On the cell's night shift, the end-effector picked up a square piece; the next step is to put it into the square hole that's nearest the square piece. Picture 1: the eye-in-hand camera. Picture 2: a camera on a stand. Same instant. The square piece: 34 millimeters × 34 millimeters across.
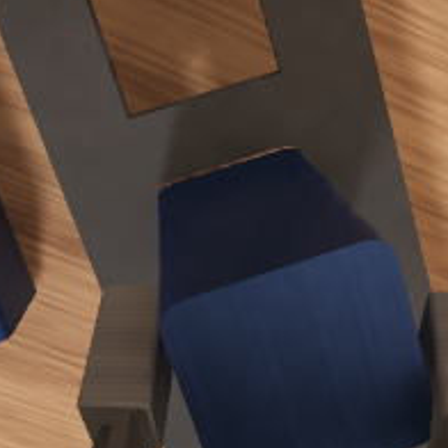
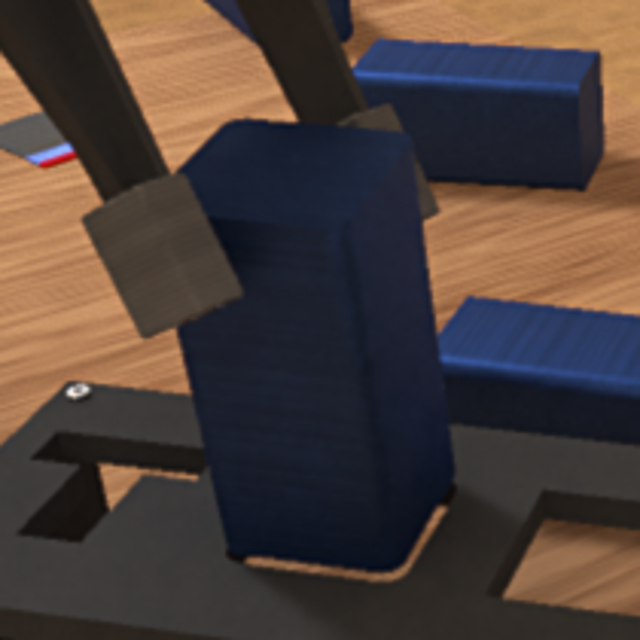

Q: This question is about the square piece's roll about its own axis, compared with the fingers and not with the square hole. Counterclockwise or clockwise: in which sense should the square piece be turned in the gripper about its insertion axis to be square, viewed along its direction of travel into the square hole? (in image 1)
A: Clockwise

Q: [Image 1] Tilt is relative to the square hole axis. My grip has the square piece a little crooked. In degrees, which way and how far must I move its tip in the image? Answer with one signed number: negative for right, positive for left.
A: -4°

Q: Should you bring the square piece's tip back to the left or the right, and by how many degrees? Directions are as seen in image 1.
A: The right, 4°
